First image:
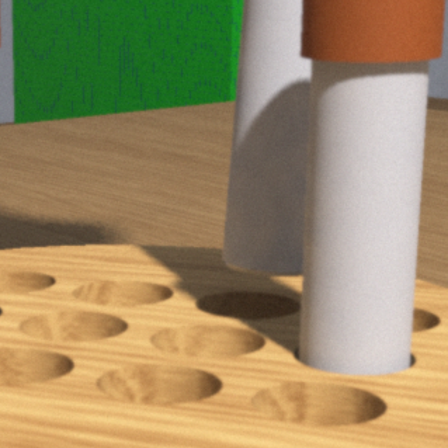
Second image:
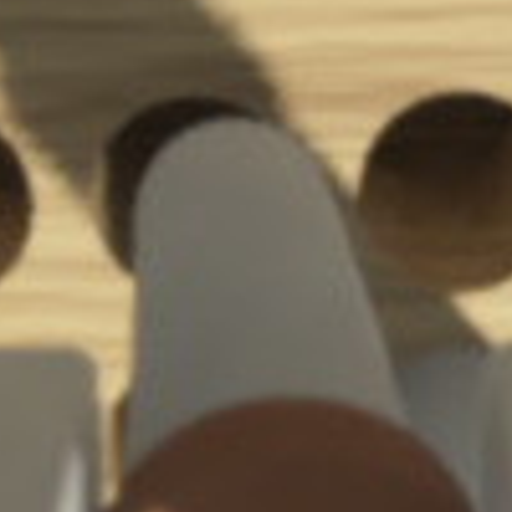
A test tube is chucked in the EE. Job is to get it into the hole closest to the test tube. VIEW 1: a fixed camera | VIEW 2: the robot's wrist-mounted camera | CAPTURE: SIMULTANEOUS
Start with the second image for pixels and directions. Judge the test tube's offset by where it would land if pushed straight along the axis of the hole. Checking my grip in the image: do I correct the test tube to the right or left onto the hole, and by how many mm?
Left, 3.6 mm
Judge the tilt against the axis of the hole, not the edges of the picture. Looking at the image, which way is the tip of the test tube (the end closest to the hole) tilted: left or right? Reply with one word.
left
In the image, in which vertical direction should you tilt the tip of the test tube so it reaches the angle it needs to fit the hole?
Up
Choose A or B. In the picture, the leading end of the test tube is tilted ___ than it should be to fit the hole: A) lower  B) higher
A
